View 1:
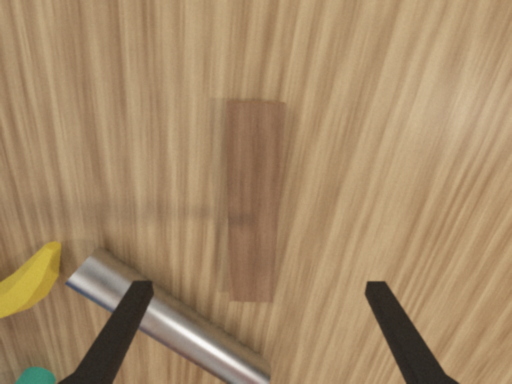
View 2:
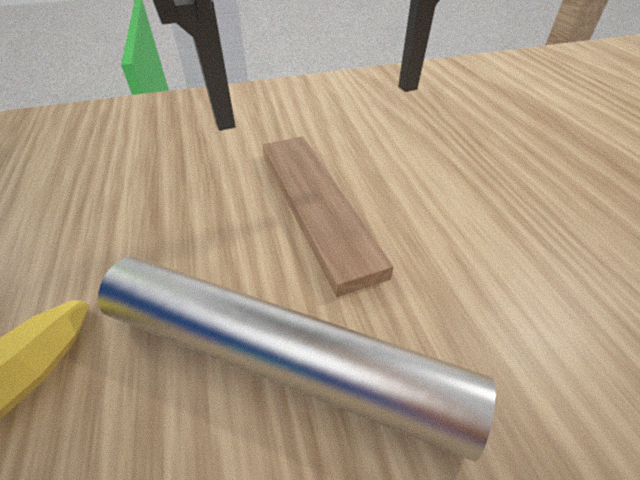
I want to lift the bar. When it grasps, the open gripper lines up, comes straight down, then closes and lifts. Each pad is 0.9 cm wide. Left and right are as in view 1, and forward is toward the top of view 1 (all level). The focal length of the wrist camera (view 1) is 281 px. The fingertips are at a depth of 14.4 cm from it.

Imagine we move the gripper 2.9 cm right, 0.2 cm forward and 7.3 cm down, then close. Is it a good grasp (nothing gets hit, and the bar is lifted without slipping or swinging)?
Yes.
